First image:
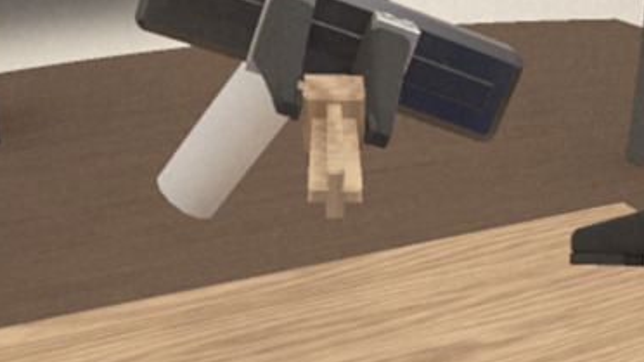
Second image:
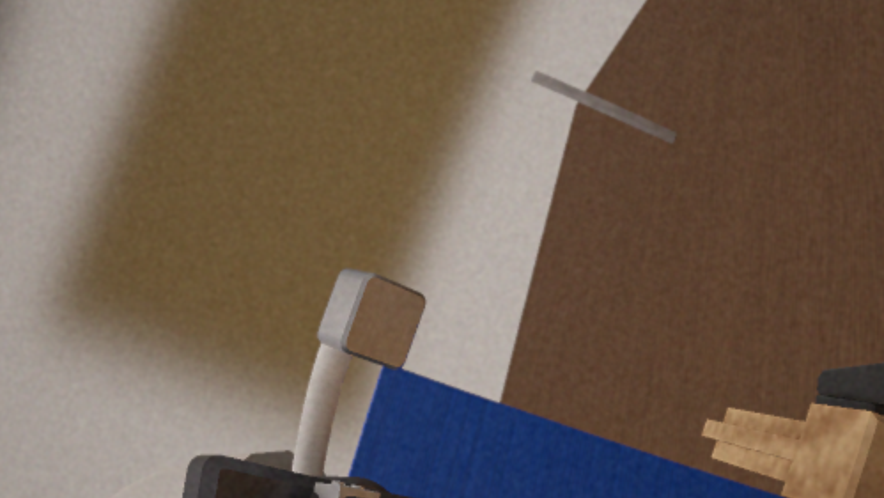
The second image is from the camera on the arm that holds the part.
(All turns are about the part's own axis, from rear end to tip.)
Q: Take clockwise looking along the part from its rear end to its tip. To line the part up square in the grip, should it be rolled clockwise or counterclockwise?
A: Counterclockwise
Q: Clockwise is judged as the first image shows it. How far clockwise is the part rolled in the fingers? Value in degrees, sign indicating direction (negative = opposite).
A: -19
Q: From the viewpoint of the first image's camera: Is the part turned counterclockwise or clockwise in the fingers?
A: Counterclockwise
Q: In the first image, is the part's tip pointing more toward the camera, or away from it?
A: Toward
